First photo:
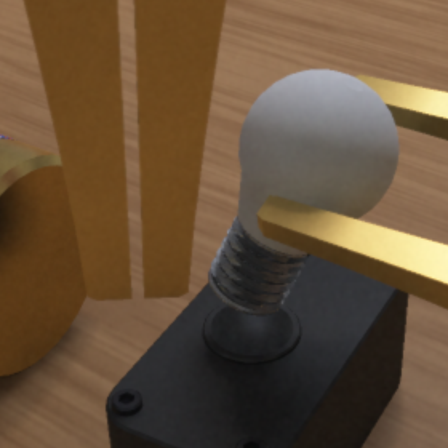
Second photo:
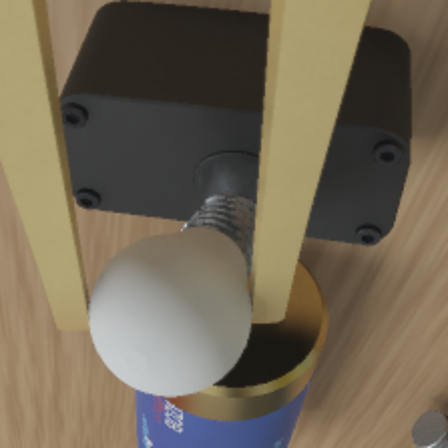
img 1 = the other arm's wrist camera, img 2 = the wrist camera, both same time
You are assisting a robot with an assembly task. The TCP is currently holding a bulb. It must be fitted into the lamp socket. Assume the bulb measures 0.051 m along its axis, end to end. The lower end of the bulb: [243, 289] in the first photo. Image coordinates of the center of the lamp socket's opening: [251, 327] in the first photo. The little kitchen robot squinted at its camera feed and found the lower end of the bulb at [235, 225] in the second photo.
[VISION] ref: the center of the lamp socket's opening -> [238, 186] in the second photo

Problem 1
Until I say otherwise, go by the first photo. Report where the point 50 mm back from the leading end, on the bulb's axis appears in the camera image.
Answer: [351, 86]

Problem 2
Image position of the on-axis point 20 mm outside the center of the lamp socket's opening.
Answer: [250, 250]

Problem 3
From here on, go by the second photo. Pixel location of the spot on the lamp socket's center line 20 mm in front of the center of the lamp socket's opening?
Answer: [224, 257]

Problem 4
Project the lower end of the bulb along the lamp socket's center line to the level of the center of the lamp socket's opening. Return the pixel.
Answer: [241, 190]

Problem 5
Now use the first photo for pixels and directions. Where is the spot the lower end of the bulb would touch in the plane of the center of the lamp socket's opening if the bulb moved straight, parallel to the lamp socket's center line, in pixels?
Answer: [244, 327]

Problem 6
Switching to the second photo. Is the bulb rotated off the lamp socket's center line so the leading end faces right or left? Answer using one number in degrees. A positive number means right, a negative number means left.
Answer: 14

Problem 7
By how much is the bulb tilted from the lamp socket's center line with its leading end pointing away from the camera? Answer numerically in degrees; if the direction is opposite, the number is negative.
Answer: 19

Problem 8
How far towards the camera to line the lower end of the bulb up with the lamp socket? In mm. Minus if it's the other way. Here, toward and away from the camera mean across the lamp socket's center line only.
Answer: 1.2

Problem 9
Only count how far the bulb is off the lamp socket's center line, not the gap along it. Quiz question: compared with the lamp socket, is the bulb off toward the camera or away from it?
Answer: Away from it

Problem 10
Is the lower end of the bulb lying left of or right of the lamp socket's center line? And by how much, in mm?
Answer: Right, 0.8 mm

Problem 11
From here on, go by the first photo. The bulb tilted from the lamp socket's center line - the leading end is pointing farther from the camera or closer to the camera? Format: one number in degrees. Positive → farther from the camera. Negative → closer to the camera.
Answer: -1
